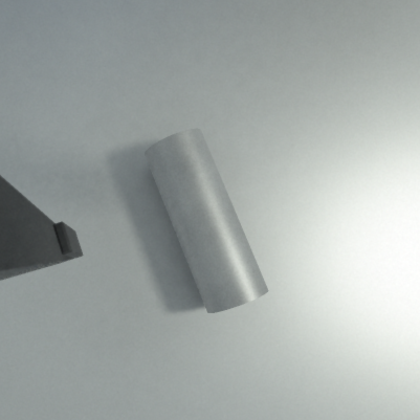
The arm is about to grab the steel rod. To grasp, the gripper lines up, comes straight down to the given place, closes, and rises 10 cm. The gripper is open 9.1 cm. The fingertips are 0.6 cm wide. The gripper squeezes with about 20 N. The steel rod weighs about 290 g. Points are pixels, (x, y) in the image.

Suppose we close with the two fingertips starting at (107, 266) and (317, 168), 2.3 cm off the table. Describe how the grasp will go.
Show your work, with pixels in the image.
Way in: clear.
The fingers overlap it by 0.3 cm from their tips.
They meet a corner or a slope.
That's too steep for friction to hold.
Answer: It slips out of the fingers as they lift.
